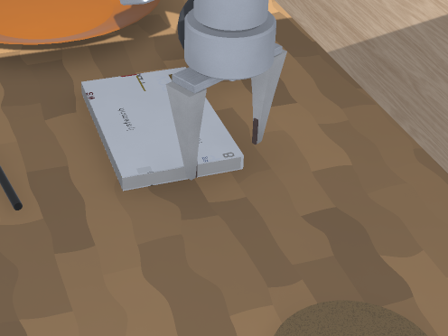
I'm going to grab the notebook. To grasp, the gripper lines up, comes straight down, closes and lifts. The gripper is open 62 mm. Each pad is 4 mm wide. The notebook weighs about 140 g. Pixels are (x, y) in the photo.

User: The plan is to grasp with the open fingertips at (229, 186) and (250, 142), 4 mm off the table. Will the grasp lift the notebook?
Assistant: No
